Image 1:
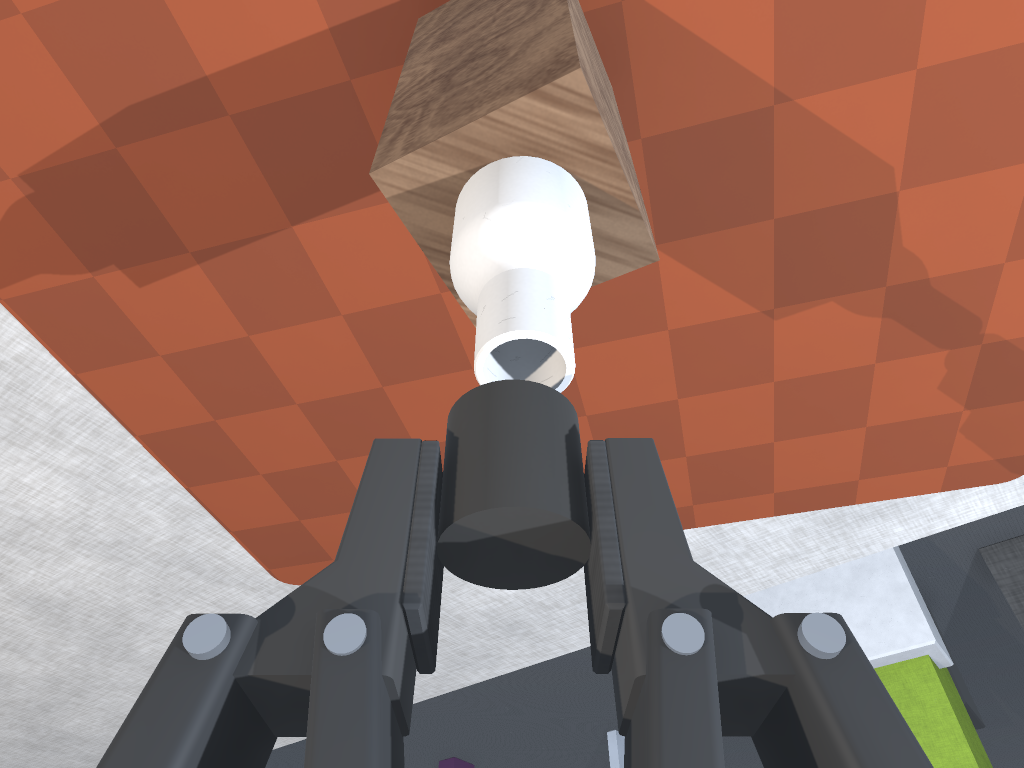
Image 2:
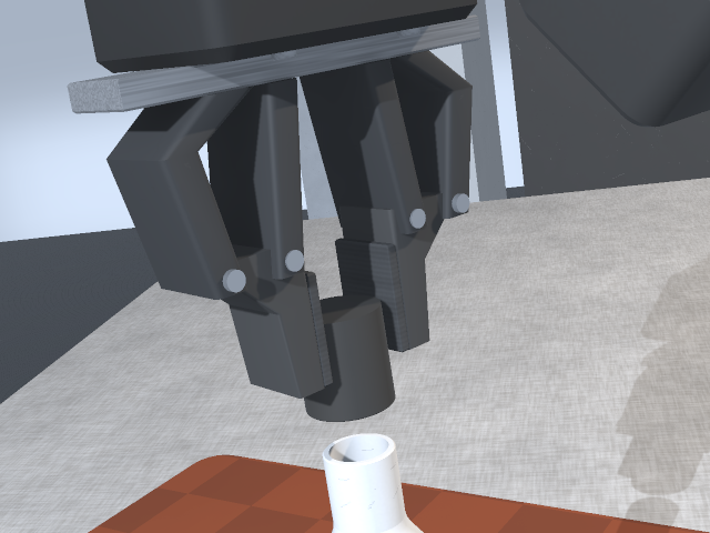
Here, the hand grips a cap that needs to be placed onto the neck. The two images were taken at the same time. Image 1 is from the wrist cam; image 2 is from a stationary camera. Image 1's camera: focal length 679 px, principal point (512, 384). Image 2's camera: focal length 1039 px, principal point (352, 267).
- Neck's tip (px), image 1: (524, 370)
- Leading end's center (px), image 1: (512, 424)
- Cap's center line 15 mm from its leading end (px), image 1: (513, 500)
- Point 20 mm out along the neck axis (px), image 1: (526, 461)
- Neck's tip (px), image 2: (358, 448)
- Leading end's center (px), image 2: (350, 403)
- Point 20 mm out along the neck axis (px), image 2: (346, 368)
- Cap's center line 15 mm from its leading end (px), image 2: (340, 343)
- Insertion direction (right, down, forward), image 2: [0.14, 0.96, 0.25]
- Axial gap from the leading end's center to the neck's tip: 9.9 mm
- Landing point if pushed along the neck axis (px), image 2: (356, 442)
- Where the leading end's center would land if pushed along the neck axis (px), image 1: (512, 382)
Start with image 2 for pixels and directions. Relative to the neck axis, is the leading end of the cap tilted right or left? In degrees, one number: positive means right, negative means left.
1
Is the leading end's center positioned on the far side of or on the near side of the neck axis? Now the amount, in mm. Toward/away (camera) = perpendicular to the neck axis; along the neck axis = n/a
3.5 mm to the far side
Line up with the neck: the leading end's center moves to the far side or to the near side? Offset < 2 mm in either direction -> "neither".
Near side
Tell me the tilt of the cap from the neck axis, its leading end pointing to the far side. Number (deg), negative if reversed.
0
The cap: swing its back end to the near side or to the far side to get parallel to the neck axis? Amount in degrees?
0°
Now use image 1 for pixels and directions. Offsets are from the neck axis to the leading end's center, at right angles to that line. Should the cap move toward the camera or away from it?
toward
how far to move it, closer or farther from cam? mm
closer, 2.9 mm
